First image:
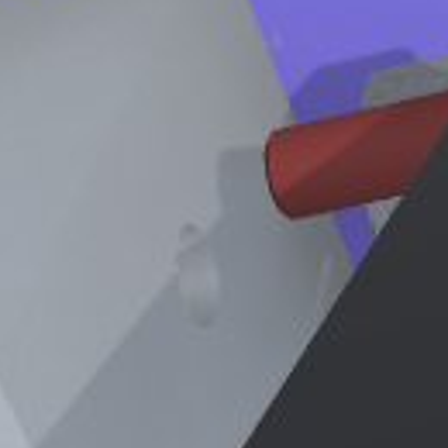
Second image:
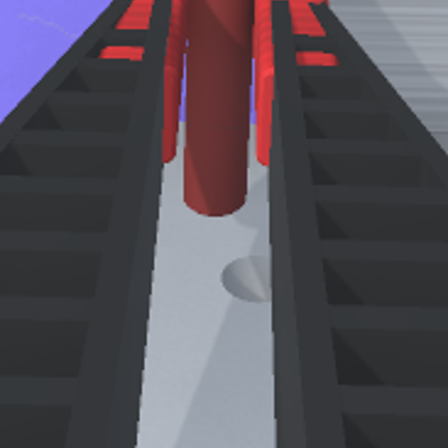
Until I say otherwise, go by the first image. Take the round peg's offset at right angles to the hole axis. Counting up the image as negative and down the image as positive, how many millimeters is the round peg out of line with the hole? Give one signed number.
-8.3 mm
